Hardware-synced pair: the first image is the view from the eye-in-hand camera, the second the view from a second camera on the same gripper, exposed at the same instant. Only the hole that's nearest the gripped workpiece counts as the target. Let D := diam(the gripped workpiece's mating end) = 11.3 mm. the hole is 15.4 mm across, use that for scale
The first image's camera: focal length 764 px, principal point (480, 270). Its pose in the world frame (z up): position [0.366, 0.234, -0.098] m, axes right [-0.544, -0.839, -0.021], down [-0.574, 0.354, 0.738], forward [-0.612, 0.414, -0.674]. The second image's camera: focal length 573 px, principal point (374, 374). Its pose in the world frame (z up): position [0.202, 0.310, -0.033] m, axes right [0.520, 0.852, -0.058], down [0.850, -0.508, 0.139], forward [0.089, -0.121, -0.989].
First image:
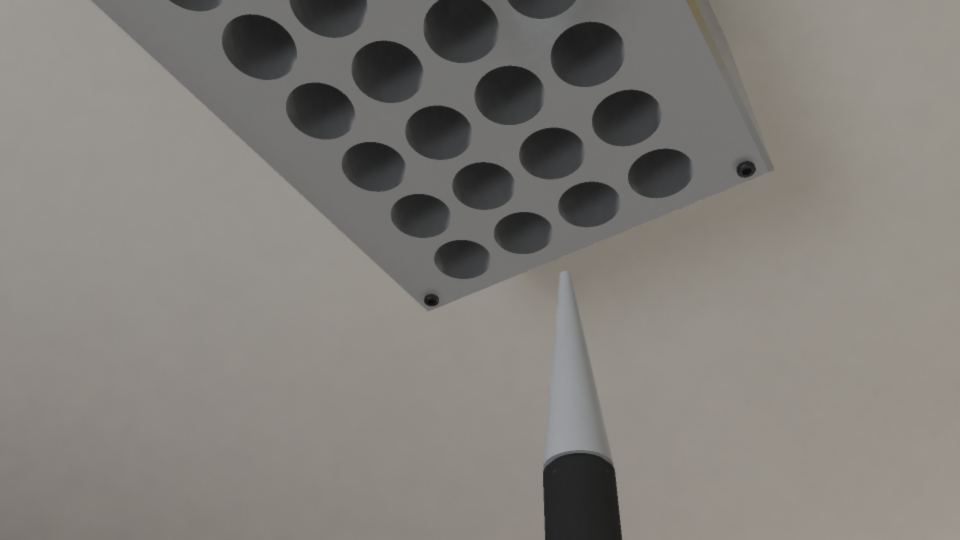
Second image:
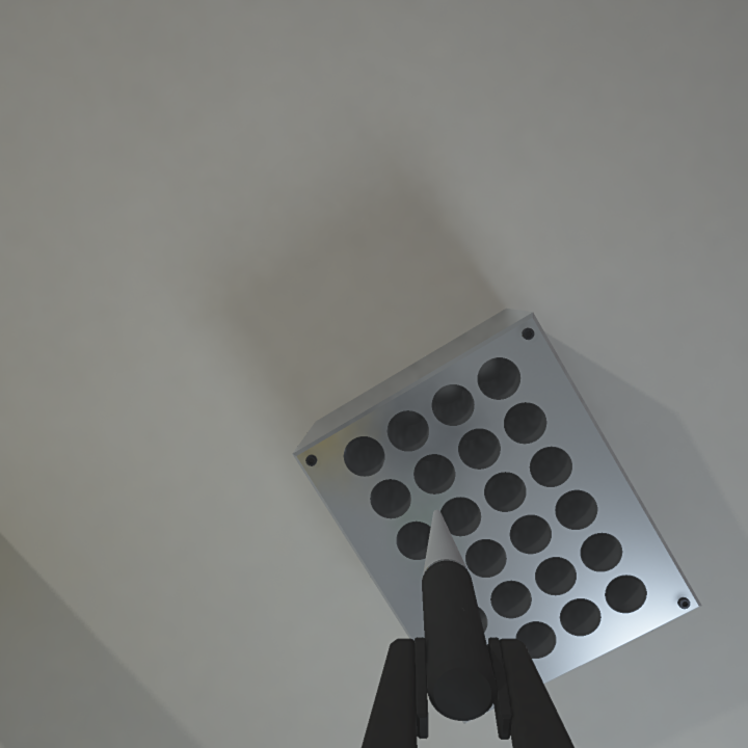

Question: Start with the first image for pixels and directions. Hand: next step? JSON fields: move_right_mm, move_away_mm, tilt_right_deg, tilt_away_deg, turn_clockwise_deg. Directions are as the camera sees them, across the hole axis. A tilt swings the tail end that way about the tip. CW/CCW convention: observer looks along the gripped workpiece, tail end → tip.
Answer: {"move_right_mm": -1.0, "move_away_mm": 0.0, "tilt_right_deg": 0, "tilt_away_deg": 0, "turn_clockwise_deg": 0}

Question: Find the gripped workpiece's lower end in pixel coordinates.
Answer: (565, 274)

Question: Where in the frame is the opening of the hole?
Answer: (552, 154)

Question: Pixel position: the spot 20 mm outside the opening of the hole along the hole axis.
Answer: (556, 213)

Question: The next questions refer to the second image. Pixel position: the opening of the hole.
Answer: (434, 474)

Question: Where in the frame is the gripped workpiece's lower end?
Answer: (437, 513)

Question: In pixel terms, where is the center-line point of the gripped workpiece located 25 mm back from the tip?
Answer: (442, 549)

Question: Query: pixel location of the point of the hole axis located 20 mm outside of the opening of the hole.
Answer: (437, 492)

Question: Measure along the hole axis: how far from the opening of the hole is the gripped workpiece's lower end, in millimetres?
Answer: 37.8 mm

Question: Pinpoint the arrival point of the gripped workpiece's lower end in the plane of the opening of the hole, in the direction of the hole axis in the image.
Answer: (431, 474)

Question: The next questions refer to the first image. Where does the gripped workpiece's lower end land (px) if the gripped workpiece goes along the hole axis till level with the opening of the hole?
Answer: (556, 154)

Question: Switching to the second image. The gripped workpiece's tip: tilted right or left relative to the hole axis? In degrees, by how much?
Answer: 0.2° left
